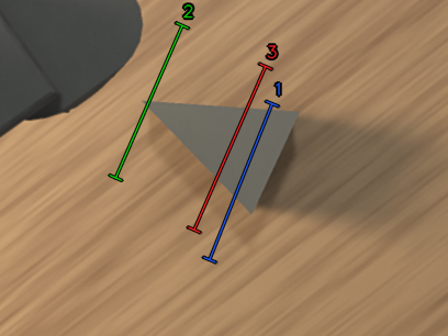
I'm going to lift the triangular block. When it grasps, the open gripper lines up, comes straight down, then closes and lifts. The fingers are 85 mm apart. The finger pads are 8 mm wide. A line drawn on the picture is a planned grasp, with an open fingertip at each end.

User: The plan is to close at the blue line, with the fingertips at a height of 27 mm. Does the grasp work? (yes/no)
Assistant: yes
